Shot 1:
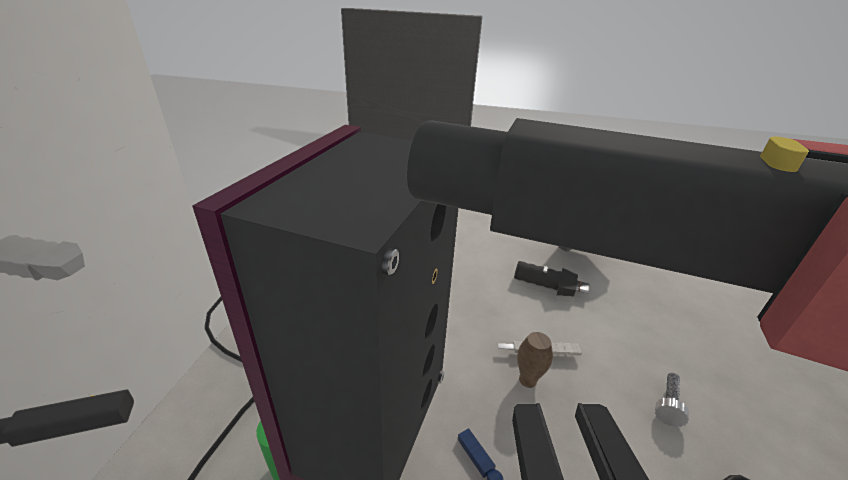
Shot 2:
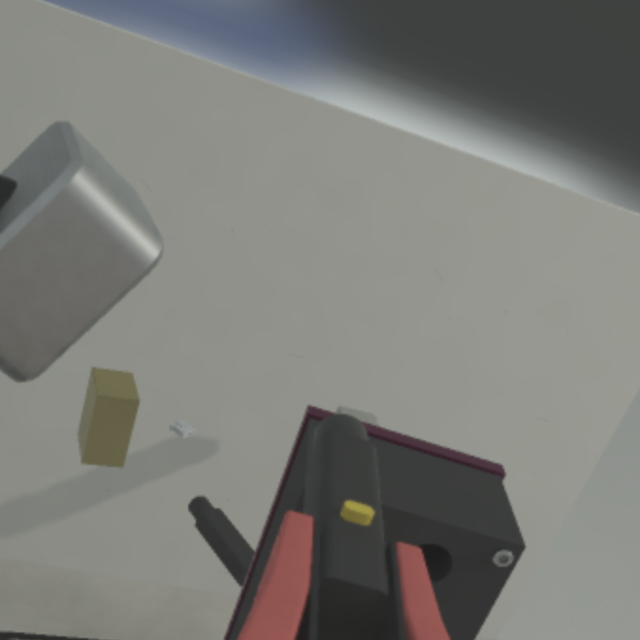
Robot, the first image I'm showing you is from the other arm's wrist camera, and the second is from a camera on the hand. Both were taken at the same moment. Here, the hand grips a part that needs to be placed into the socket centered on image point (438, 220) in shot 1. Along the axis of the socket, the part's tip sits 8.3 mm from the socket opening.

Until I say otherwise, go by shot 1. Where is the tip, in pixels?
(421, 160)

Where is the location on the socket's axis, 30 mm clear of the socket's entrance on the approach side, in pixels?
(530, 240)

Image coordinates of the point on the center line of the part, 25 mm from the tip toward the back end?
(558, 184)

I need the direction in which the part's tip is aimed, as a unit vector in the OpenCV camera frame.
[-0.94, -0.22, 0.27]

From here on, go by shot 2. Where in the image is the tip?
(340, 436)

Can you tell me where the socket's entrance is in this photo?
(427, 563)

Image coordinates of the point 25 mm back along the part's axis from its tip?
(340, 484)

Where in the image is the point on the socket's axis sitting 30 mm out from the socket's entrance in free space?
(438, 629)

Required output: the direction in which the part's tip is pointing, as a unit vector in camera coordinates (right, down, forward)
[0.00, -0.46, 0.89]

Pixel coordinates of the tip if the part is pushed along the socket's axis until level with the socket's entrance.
(340, 423)

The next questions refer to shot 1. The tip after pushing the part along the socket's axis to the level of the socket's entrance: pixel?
(381, 153)

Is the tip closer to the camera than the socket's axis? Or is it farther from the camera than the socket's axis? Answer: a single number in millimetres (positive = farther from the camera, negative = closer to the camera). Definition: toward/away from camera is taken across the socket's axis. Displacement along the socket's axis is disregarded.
-54

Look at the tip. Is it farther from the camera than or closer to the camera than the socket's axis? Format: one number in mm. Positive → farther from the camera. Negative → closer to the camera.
-54

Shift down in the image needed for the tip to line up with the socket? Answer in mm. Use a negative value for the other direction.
13

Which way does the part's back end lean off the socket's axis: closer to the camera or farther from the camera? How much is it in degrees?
0 degrees
